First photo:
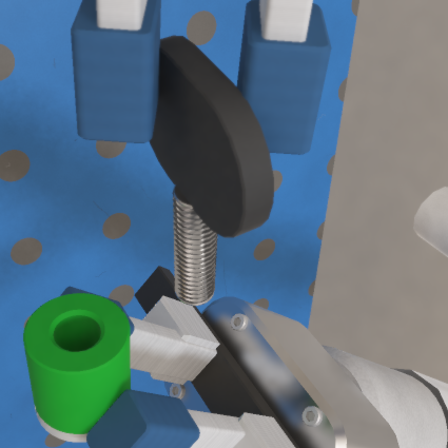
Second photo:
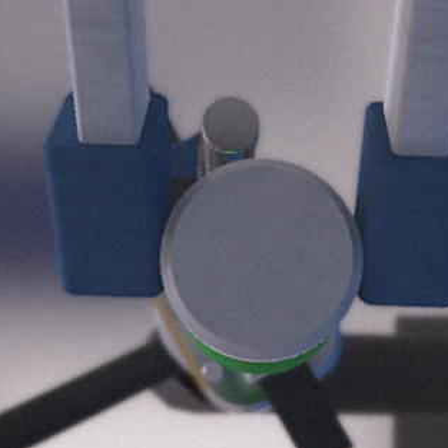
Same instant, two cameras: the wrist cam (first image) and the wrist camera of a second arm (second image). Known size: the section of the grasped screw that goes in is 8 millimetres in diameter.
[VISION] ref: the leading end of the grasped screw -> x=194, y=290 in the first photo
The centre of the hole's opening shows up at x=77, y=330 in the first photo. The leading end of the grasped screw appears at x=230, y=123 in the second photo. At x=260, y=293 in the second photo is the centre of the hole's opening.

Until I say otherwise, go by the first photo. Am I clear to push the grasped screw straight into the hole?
Not yet. Tilt the grasped screw's tail end 3 deg right and 6 deg farther from the camera, pivoting on its tip. Move the grasped screw 22.5 mm left and 5.7 mm closer to the camera. Then slide it straight in.

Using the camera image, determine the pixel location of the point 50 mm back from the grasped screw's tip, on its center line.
x=198, y=70

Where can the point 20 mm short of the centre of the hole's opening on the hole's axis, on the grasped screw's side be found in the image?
x=70, y=253

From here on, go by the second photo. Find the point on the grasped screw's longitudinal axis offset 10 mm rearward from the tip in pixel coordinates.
x=227, y=153

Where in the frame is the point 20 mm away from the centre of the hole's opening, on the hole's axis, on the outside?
x=260, y=314

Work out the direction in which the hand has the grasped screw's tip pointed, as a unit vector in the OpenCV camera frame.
[0.09, -0.10, -0.99]

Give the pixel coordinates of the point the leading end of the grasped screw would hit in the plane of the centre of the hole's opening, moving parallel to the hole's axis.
x=229, y=110

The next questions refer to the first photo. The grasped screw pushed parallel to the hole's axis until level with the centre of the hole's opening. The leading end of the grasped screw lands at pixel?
x=193, y=307
